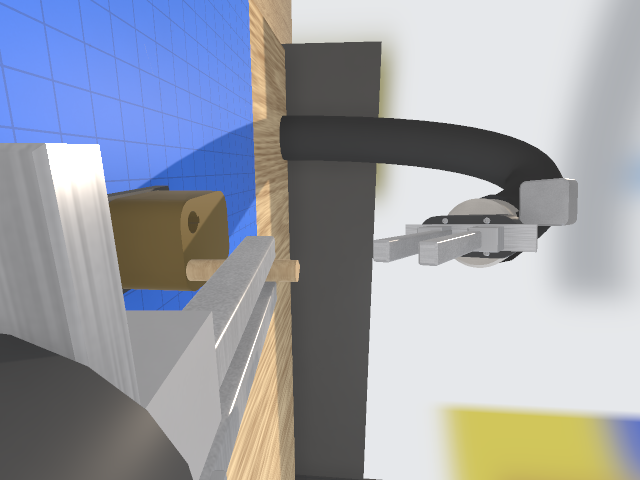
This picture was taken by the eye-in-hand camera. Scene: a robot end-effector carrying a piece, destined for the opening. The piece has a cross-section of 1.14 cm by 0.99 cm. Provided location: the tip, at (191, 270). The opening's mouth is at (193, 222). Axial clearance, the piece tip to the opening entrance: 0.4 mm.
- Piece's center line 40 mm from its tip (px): (276, 270)
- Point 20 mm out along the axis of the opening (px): (234, 222)
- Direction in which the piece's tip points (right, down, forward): [-0.99, 0.00, 0.11]
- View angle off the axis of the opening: 65 deg
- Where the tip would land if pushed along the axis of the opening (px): (190, 270)
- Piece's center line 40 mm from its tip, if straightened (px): (276, 272)
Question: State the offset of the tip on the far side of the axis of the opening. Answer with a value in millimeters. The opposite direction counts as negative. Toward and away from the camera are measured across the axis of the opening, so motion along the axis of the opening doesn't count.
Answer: -1
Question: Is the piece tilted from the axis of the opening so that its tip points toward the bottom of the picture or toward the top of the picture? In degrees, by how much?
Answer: Down, 1 deg
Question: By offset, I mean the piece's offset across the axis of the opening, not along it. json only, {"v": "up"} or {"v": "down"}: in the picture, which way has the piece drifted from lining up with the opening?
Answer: {"v": "down"}
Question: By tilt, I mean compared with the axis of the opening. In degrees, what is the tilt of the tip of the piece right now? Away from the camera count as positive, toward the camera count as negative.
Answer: +2°
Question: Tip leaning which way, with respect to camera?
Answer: Away from the camera.
